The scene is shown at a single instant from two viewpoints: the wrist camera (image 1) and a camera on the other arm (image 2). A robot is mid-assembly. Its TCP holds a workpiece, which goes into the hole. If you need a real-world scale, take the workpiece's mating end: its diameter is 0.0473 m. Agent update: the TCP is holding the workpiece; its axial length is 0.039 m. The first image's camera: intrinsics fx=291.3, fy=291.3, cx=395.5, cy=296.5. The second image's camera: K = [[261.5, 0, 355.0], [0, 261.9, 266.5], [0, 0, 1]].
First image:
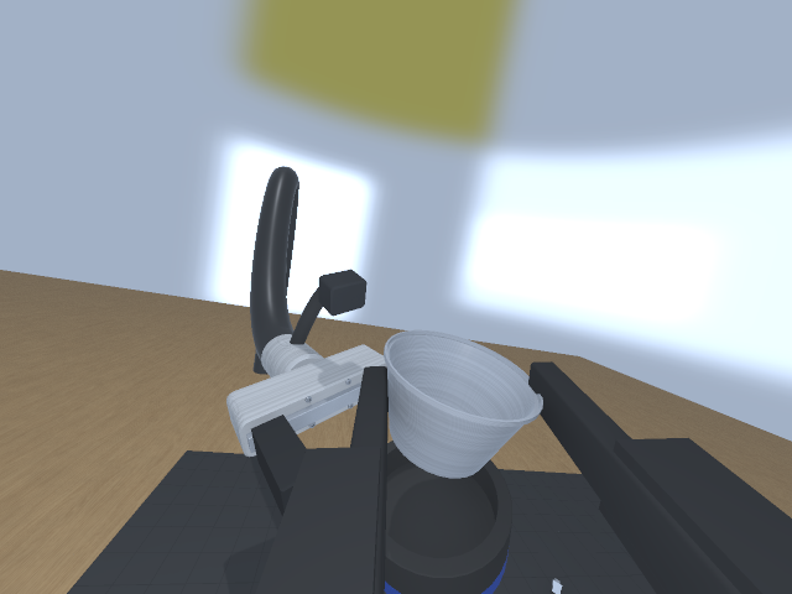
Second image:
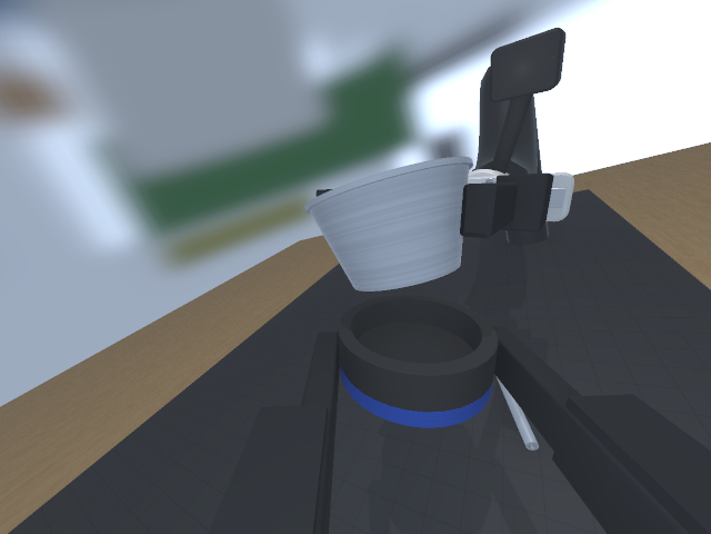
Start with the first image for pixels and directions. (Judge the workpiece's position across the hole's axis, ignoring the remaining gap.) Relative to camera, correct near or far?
Near
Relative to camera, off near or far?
Far
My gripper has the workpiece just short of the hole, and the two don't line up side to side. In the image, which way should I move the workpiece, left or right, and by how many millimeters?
Left, 1.4 mm
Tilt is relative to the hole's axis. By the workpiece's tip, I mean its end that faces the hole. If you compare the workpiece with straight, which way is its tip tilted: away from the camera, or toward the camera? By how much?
Toward the camera, 3 degrees
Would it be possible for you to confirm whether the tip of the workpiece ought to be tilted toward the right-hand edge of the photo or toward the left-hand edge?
It ought to be tilted toward the right-hand edge.
